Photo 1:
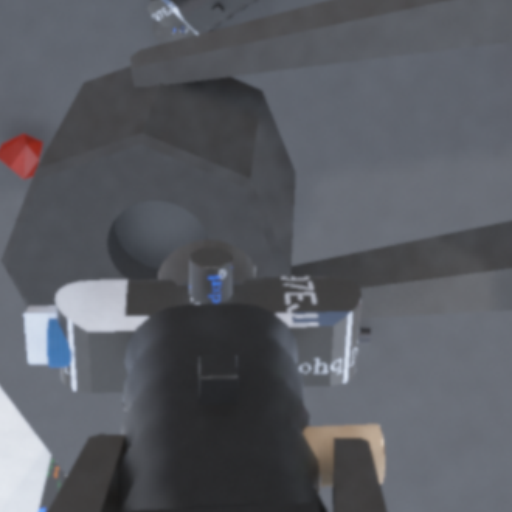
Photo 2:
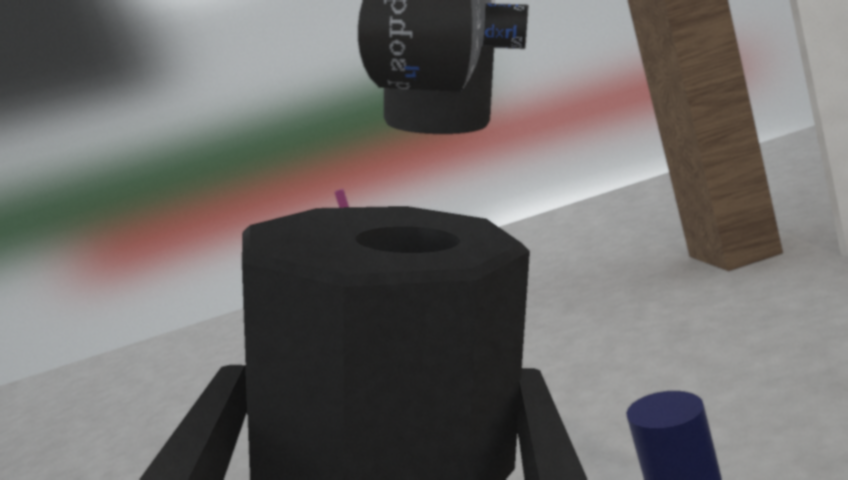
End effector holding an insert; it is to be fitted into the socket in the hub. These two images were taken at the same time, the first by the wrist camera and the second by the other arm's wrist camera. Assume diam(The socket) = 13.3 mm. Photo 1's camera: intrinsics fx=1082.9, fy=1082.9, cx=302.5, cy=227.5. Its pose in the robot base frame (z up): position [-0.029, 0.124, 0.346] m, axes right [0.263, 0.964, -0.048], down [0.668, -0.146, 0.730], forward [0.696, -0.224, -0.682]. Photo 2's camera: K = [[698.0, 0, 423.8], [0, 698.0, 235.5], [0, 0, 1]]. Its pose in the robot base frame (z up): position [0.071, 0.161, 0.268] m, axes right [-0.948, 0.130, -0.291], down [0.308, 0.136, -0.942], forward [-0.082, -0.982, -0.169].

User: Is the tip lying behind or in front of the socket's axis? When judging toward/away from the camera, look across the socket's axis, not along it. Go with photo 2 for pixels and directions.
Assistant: In front
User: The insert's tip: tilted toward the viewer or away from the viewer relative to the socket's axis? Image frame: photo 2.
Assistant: Away
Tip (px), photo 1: (207, 282)
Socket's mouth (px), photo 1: (158, 246)
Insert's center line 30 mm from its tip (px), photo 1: (217, 448)
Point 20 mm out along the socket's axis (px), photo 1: (135, 332)
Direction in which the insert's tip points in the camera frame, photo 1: [-0.11, -0.46, 0.88]
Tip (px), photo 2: (436, 122)
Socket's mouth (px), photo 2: (407, 238)
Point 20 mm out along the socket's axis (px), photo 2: (411, 77)
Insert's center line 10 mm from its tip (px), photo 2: (439, 28)
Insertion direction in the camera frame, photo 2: [-0.03, 0.97, 0.25]
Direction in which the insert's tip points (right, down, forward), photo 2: [-0.02, 0.93, 0.36]
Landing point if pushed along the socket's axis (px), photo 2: (432, 257)
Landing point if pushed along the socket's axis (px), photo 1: (218, 220)
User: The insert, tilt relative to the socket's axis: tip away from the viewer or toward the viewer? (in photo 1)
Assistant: Away
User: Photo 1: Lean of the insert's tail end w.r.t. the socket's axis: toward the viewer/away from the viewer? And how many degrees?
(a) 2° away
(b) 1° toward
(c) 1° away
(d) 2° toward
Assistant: d
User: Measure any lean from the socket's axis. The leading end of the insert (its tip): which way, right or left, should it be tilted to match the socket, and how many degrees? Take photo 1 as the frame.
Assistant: Right, 7°
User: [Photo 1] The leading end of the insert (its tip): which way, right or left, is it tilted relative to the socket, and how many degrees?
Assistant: Left, 7°
